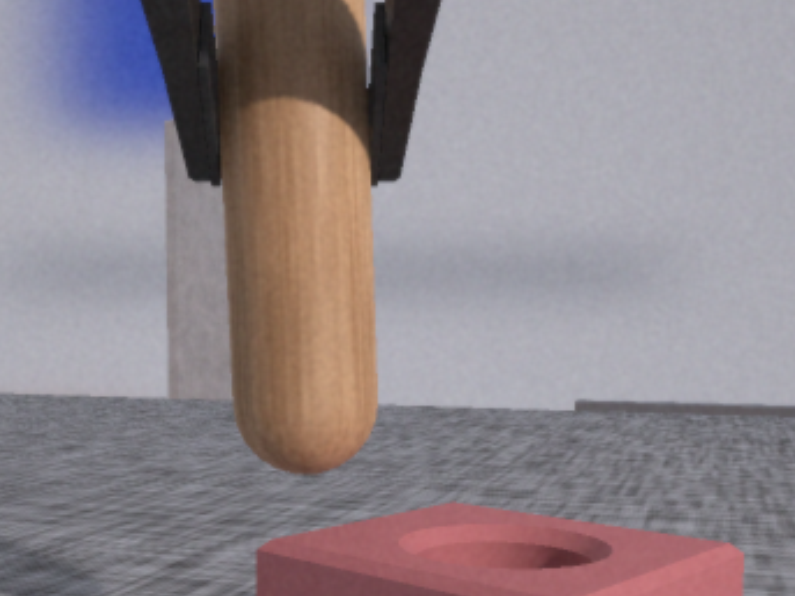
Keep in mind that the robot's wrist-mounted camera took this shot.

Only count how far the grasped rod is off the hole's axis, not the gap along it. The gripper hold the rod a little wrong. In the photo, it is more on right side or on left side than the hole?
Left side
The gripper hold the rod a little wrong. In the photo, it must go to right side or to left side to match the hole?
Right side
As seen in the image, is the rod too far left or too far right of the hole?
Too far left
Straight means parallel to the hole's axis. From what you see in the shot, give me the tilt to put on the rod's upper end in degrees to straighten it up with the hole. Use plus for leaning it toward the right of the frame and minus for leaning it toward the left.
2°
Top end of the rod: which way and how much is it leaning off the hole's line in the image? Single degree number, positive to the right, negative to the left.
-2°
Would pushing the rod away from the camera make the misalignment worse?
Yes
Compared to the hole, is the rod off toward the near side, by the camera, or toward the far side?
Toward the far side, 11 mm.
